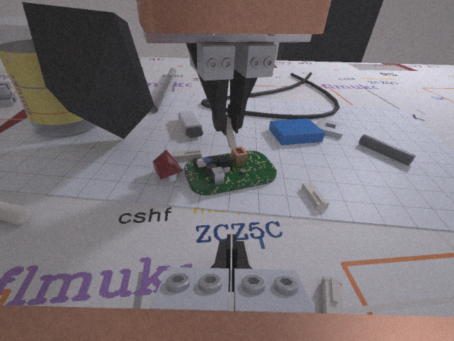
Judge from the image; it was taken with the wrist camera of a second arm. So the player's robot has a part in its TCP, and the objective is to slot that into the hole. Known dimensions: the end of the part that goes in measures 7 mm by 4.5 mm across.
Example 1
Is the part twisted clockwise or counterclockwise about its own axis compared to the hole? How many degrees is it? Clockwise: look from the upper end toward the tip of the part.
Can't tell exactly from this view: somewhere between 12.0° clockwise and 35.0° counterclockwise. A closer look or another angle would help.
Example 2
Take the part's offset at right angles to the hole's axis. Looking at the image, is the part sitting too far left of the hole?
Yes
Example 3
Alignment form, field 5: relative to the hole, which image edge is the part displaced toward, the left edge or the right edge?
Left edge
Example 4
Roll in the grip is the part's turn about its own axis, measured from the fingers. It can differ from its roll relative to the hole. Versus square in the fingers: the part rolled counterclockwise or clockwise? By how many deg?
Hard to tell from this view: probably between 28.0° clockwise and 19.0° counterclockwise. A closer look or another angle would help.
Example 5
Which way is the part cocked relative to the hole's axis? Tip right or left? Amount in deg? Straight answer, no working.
17.9° right
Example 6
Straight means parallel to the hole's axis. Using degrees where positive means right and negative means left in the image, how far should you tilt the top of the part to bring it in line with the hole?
17.9°
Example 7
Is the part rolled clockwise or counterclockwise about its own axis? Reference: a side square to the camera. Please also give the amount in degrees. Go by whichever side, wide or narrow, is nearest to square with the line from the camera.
Can't tell exactly from this view: probably between 2.0° counterclockwise and 49.0° counterclockwise. A closer look or another angle would help.
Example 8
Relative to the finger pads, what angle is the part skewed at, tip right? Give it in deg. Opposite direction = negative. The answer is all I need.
12.3
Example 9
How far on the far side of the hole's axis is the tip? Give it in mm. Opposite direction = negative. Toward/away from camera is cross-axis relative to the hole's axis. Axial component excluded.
-1.9
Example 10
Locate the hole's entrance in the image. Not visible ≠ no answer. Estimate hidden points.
[239, 150]
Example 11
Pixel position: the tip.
[233, 147]
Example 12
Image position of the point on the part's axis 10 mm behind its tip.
[229, 134]
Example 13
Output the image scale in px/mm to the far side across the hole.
0.7
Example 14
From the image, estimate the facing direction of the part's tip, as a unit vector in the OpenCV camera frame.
[0.25, 0.87, 0.42]
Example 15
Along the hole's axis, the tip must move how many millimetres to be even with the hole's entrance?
3.5 mm
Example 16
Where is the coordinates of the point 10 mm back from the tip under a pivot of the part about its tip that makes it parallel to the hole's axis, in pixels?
[234, 135]
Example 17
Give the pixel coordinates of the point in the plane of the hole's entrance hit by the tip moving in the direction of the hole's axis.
[232, 151]
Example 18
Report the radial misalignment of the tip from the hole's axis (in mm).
5.4
